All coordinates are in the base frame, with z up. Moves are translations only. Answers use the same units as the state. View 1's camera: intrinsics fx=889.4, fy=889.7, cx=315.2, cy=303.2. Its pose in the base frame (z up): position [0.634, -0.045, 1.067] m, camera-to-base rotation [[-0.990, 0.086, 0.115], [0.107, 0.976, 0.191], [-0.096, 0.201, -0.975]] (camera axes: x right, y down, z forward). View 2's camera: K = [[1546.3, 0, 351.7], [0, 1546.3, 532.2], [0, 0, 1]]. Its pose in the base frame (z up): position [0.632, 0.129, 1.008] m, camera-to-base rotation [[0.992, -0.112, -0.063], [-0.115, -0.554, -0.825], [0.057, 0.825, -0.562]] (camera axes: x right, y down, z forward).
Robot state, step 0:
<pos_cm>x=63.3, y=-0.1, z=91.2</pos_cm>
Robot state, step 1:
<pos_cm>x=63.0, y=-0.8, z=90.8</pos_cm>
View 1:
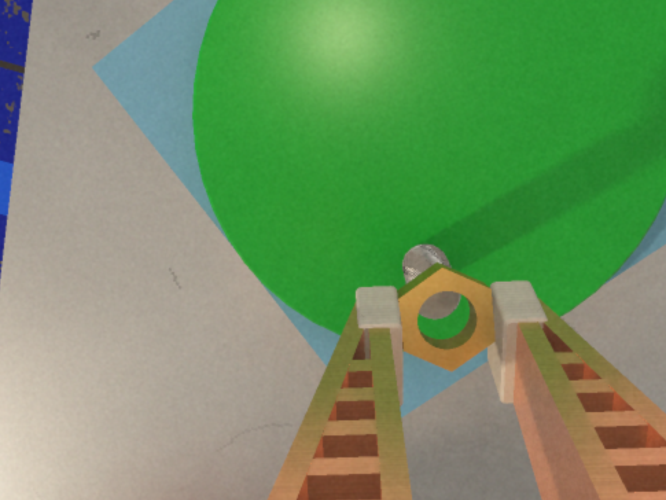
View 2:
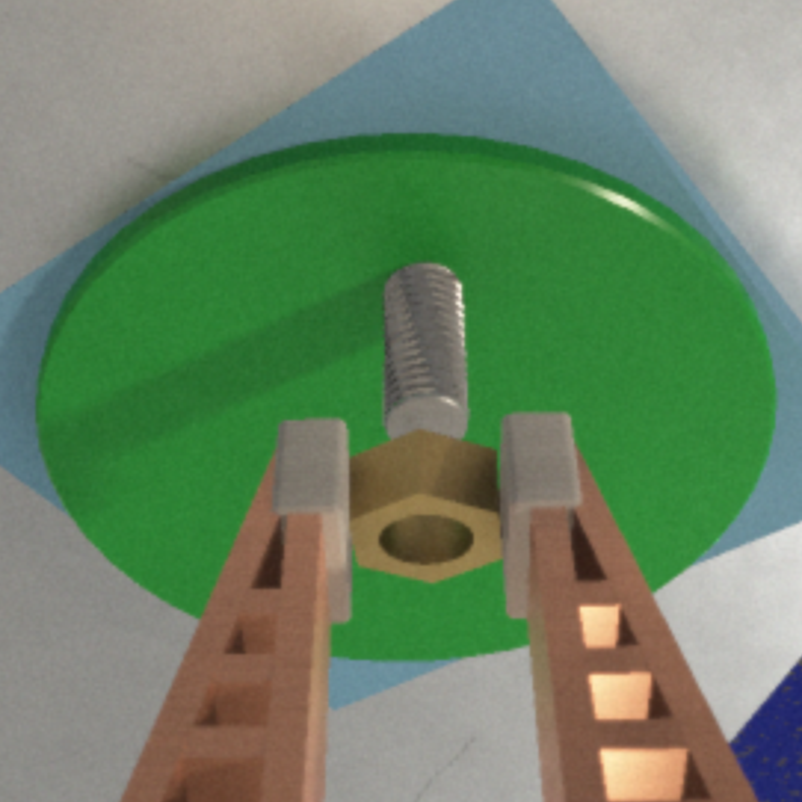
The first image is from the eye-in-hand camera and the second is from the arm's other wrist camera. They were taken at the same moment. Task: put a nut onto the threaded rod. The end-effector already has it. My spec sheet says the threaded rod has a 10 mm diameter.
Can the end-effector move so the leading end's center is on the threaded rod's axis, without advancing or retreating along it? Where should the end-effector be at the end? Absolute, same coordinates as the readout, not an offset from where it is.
x=63.0, y=-0.9, z=90.8
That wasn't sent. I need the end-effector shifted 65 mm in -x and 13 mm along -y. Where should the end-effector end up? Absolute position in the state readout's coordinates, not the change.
x=56.5, y=-2.1, z=90.8
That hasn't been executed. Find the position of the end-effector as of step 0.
x=63.3, y=-0.1, z=91.2
